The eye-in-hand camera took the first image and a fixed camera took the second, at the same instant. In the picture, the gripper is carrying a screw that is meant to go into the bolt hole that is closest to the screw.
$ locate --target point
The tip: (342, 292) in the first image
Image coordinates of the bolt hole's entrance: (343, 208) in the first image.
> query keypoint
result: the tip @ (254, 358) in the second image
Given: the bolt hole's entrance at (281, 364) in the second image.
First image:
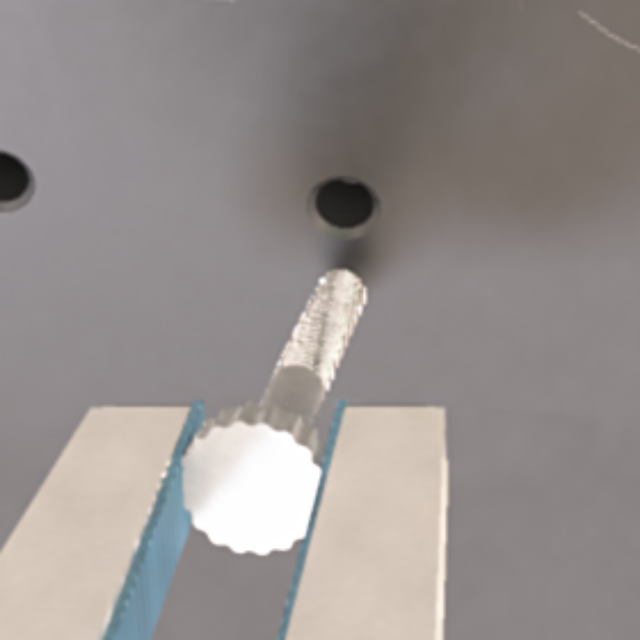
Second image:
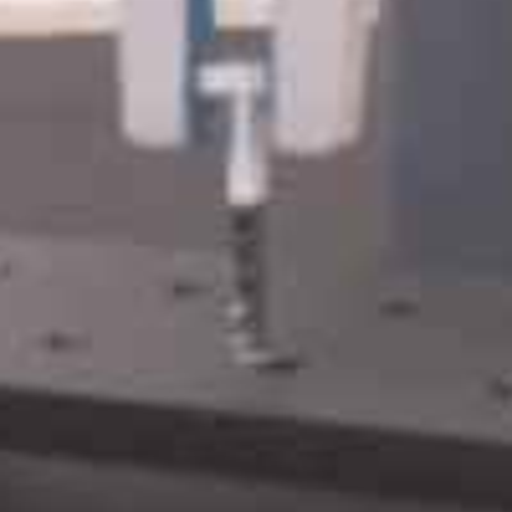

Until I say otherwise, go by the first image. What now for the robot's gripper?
Swing the screw's rear end 6° right and 9° away from the camera, pivoting on its tip. Move the screw 1 mm left and 6 mm toward the camera. Then guide it straight in.
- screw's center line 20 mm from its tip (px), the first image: (286, 412)
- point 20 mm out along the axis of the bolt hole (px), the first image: (312, 364)
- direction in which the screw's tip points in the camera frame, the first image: [0.07, -0.30, 0.95]
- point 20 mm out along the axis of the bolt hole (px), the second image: (274, 178)
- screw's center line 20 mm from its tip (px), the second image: (247, 166)
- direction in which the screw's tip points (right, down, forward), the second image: [0.03, 1.00, 0.00]
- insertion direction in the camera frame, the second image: [0.05, 0.98, 0.19]
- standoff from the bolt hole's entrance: 2 mm
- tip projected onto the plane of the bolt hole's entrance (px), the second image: (254, 379)
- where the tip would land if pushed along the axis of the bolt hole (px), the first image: (345, 276)
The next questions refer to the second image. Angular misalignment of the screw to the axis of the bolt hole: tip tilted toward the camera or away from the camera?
toward
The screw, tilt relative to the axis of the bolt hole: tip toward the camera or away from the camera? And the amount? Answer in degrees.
11° toward
